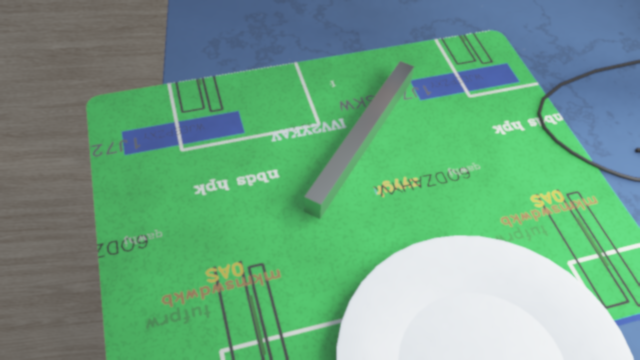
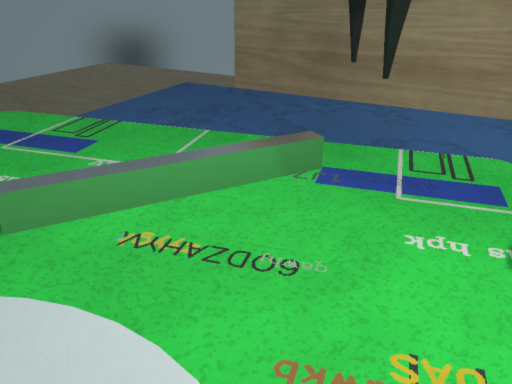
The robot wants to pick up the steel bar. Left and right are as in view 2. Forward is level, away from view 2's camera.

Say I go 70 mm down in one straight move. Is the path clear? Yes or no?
No
